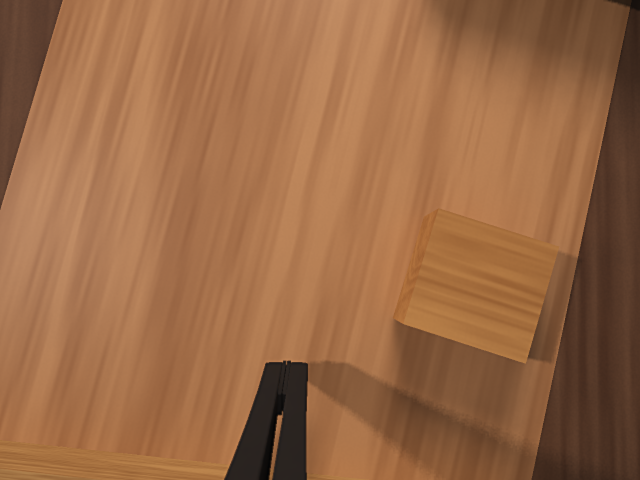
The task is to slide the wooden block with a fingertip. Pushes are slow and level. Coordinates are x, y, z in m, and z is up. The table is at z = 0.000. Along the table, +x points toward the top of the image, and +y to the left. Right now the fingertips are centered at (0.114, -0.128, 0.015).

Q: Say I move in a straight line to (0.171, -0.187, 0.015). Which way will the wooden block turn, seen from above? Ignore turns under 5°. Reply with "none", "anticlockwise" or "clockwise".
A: clockwise
